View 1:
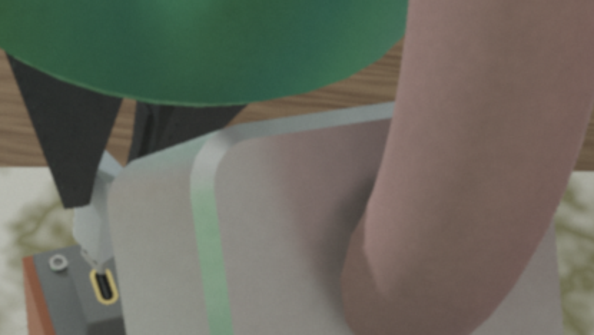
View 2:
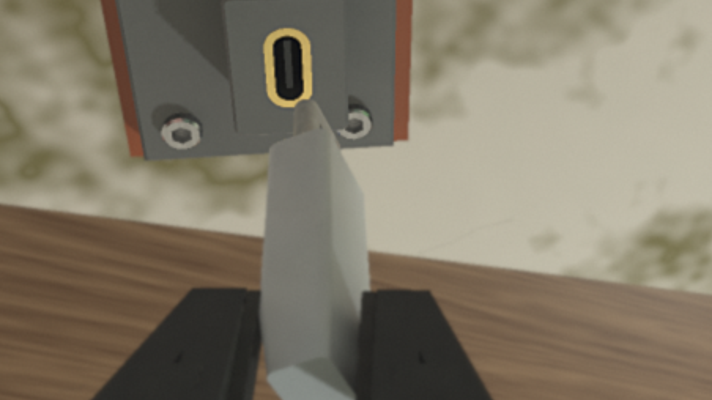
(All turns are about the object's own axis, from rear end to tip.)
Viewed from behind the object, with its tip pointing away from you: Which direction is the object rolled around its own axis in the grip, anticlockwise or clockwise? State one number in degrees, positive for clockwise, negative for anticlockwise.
-22
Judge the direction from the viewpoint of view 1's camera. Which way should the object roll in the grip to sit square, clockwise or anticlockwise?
clockwise
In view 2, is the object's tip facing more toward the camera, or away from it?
away
